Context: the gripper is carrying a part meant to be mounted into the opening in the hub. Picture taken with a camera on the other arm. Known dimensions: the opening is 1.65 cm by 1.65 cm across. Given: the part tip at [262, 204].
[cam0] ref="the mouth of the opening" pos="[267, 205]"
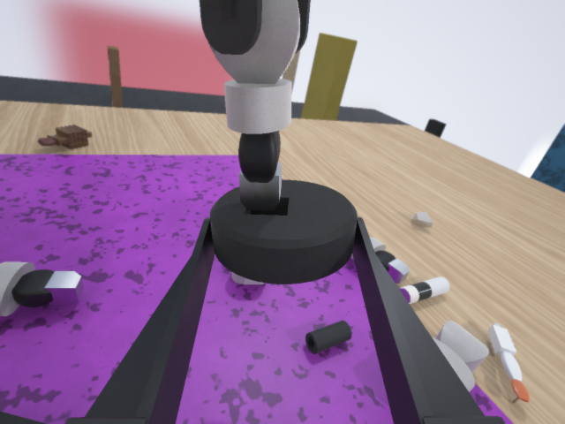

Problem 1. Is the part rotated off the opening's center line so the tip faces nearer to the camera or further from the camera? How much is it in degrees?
0°

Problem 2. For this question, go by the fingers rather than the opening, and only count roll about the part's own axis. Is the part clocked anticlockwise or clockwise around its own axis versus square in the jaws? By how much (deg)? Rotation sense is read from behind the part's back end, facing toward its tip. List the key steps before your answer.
Across its tip, its midline runs from [249, 204] to [274, 205]
Square in the fingers, that would run from [251, 202] to [273, 206]
So it's rolled about 20° anticlockwise
Answer: 20° anticlockwise

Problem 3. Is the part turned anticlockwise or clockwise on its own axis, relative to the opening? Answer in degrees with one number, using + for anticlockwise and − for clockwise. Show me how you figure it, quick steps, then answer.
Across its tip, its midline runs from [249, 204] to [274, 205]
Matched to the opening, that would run from [249, 204] to [274, 205]
So it's rolled about 0°
Answer: 0

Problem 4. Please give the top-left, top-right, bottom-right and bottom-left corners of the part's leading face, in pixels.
[251, 199], [275, 199], [273, 210], [247, 209]

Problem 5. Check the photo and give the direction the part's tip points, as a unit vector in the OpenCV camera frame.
[-0.01, 0.89, 0.45]

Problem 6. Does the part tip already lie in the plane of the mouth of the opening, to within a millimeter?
Yes

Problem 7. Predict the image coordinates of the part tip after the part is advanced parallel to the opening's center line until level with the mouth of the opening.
[262, 205]
